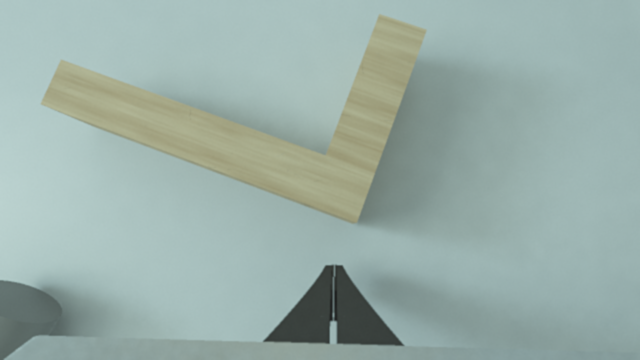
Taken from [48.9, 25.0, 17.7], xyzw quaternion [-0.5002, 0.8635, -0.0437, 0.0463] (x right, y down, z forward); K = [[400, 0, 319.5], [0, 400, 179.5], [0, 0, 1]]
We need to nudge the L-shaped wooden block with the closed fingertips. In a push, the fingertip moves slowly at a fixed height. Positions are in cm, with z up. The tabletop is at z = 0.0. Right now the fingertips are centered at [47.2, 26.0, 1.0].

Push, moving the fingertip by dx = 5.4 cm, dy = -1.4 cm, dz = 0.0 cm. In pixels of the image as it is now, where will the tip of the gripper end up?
[300, 148]

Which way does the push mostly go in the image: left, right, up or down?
up

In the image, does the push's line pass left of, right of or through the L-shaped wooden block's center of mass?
Right of it

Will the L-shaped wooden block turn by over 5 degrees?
Yes.
